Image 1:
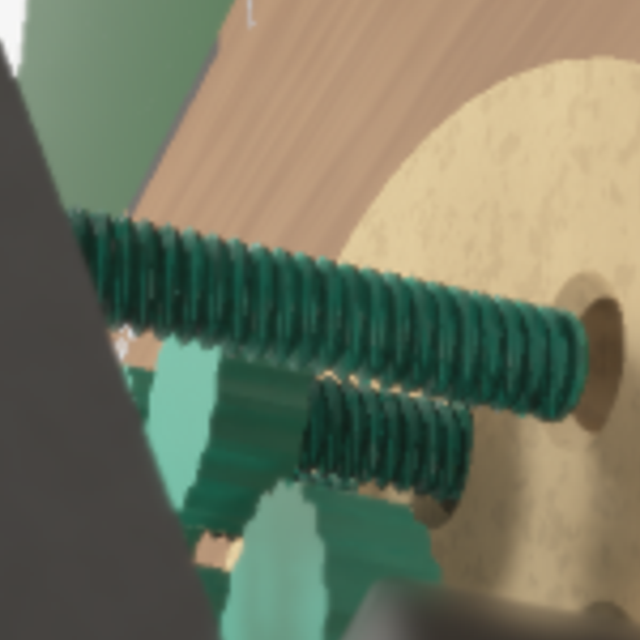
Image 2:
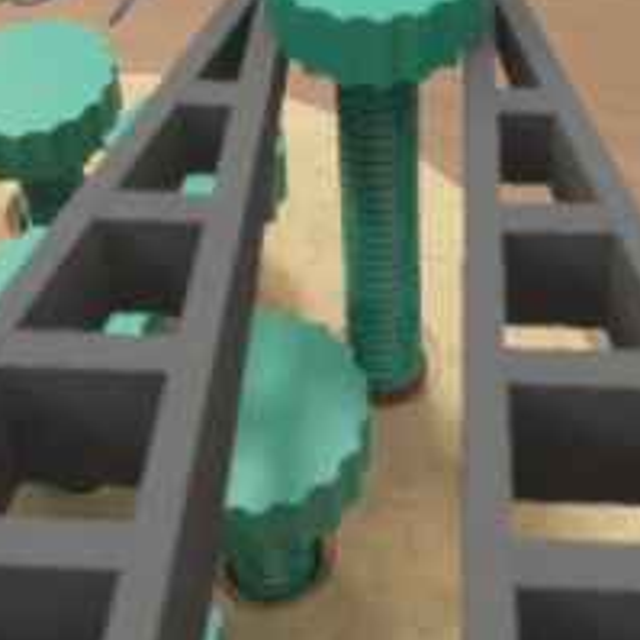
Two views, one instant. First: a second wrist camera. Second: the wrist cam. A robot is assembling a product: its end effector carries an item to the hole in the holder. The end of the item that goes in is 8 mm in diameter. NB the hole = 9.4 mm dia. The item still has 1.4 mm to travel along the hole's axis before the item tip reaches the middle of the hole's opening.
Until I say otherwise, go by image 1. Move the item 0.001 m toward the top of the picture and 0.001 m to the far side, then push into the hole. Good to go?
Yes. It's already straight, so go ahead.
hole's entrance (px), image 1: x=578, y=359
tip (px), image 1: x=563, y=367
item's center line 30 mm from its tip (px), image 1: x=141, y=277
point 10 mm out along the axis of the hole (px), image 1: x=440, y=330
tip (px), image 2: x=383, y=358
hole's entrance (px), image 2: x=384, y=357
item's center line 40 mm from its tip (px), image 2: x=376, y=75
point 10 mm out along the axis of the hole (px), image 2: x=383, y=296
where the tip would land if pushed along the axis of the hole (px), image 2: x=383, y=366
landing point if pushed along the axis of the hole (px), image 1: x=582, y=371
